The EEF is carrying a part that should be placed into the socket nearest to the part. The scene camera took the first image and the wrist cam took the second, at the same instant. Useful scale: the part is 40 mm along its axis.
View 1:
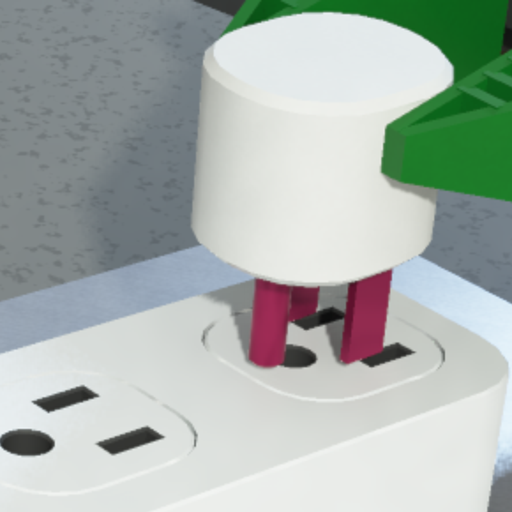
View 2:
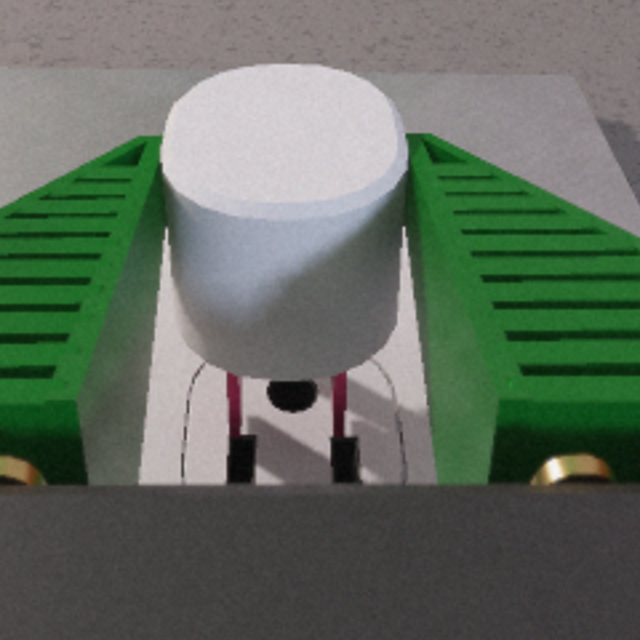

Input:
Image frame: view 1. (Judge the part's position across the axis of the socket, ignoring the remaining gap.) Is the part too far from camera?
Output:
No

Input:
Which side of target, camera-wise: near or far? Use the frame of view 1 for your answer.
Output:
Near.

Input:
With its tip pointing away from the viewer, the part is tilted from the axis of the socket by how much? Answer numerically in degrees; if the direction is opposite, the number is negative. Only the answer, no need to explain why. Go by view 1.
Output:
3

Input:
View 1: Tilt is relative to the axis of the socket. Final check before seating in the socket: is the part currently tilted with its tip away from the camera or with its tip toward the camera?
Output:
It is tilted with its tip 3° away from the camera.

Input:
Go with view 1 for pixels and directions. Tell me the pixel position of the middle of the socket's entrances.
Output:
[323, 345]

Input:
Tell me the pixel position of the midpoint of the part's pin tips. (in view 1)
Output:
[299, 348]

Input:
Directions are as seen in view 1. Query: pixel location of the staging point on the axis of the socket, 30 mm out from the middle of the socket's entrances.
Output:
[349, 130]

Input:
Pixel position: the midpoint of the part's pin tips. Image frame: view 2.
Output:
[286, 387]

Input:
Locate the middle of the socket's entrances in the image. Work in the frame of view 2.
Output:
[293, 429]

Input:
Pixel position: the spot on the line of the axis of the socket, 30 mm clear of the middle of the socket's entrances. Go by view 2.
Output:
[299, 247]

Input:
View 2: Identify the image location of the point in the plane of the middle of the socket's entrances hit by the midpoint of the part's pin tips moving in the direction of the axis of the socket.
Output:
[286, 394]

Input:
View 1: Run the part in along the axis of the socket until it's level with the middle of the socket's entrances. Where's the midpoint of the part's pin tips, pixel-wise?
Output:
[298, 357]

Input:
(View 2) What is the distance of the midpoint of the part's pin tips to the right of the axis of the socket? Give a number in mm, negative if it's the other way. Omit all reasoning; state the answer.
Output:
-1.0

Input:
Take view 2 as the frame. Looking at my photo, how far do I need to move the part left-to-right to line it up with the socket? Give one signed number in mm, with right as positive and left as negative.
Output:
+1.0 mm
